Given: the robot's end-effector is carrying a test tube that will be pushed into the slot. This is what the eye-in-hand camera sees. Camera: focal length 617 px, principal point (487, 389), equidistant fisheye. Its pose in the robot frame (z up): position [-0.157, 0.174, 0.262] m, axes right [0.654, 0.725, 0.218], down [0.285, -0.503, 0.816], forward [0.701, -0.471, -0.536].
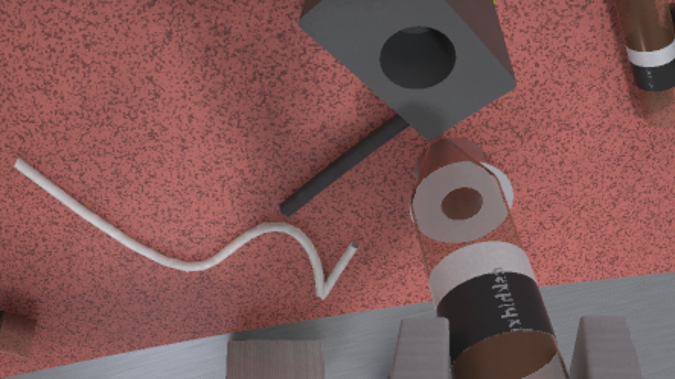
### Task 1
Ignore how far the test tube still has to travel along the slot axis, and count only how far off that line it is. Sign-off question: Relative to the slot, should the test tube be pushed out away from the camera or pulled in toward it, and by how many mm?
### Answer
In toward the camera, 2.8 mm
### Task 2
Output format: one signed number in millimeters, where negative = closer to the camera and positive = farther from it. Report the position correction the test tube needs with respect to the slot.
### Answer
-2.8
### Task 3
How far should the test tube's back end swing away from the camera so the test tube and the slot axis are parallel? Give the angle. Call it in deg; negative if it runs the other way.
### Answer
-4
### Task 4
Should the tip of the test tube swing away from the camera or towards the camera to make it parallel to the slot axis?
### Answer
away
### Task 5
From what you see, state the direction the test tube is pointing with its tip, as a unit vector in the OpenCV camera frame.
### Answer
[-0.24, -0.88, 0.41]
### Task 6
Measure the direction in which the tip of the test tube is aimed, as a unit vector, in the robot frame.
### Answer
[-0.12, 0.08, -0.99]
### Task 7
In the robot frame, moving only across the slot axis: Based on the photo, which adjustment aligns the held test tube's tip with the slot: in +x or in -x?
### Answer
-x
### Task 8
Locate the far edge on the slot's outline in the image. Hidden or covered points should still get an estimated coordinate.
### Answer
(420, 89)
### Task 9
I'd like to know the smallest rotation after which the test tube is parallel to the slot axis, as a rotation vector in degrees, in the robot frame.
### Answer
[3, -8, -1]
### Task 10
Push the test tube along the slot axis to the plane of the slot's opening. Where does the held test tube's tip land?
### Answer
(432, 64)
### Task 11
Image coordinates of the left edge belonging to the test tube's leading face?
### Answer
(429, 146)
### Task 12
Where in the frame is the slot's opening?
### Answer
(417, 58)
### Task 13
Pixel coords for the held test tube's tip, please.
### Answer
(439, 144)
